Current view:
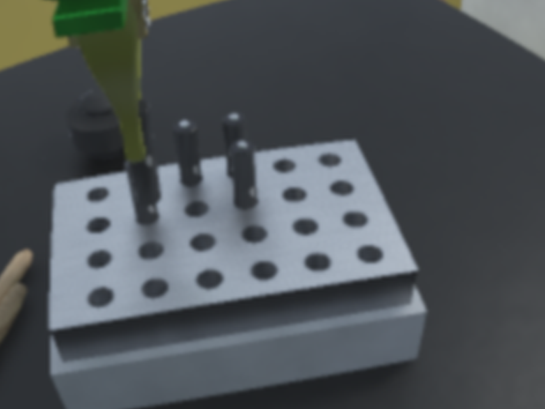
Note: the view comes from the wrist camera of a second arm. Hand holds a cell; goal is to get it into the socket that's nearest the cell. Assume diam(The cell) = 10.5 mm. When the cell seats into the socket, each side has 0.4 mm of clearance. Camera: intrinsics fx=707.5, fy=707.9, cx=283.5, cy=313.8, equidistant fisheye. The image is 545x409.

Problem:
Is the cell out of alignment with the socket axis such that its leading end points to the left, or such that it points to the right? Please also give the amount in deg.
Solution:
0.6 degrees left
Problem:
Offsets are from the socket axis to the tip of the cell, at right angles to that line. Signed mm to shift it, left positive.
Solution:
3 mm
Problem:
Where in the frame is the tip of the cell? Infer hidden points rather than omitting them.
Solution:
(148, 198)
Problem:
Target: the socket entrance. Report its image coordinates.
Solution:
(150, 250)
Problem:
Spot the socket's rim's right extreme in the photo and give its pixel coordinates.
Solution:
(163, 247)
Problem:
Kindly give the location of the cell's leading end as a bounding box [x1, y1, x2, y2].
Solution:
[135, 189, 161, 206]
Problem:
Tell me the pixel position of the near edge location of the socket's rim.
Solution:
(152, 259)
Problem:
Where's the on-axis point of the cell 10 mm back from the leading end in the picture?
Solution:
(145, 179)
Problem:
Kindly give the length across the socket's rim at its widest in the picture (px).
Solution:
27
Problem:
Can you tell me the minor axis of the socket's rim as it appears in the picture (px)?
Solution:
18
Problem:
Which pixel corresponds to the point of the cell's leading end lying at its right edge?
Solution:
(161, 195)
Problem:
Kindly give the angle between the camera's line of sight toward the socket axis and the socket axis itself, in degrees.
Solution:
47.5
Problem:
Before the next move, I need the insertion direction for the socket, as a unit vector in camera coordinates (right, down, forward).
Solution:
[0.01, 0.66, 0.75]
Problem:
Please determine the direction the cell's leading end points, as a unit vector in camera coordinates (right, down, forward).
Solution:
[-0.01, 0.61, 0.80]
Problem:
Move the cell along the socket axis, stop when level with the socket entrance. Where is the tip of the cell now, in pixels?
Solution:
(158, 249)
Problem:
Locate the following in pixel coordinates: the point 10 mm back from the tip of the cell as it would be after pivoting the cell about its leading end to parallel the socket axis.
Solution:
(145, 177)
